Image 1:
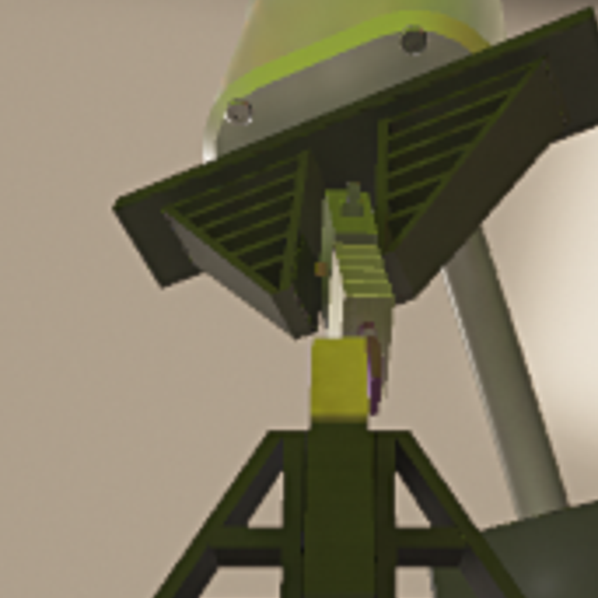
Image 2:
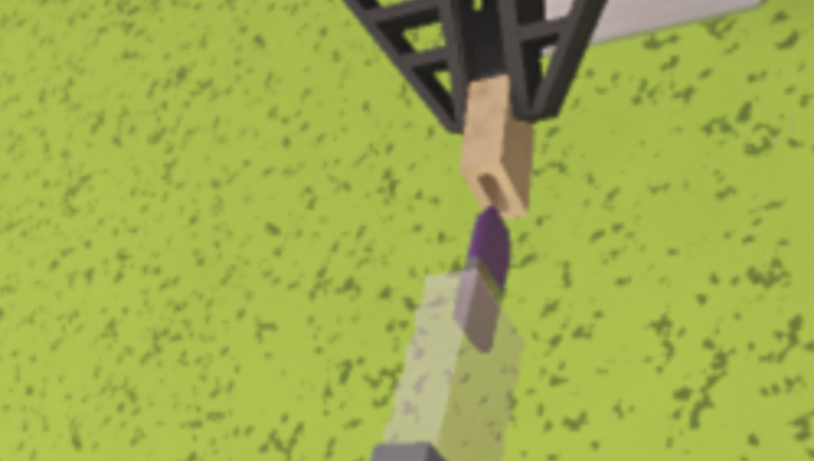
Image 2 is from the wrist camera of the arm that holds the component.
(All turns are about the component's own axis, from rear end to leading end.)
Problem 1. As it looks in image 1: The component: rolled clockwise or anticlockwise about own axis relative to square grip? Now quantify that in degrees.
Clockwise, 27 degrees

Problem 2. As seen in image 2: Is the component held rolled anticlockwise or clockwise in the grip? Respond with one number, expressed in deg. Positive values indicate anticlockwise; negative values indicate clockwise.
27
